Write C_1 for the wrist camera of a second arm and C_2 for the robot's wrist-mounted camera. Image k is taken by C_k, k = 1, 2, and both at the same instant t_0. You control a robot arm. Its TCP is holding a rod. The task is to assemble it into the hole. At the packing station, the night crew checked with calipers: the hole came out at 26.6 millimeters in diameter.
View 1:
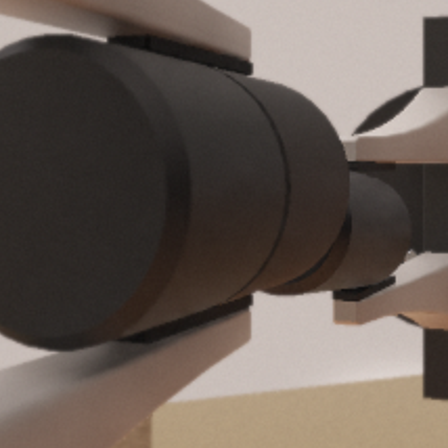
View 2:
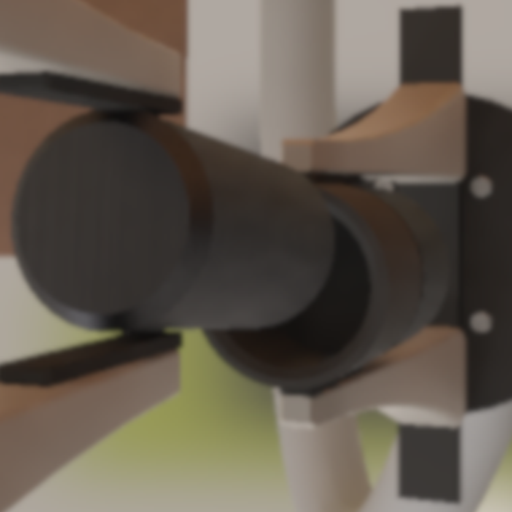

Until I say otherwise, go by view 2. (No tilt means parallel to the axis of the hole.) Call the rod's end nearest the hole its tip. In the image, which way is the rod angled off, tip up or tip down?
Tip down
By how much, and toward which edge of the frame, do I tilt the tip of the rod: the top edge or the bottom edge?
4.9° toward the top edge
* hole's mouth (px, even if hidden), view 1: (249, 183)
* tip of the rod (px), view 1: (278, 224)
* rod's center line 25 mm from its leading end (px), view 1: (323, 227)
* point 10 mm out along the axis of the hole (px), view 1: (272, 182)
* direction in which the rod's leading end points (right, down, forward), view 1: [-0.39, -0.09, -0.92]
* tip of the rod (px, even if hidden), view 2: (256, 242)
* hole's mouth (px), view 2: (285, 285)
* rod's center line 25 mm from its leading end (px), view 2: (191, 232)
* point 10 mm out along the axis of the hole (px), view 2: (265, 290)
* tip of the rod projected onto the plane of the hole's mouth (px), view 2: (284, 239)
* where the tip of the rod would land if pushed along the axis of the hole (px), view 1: (247, 229)
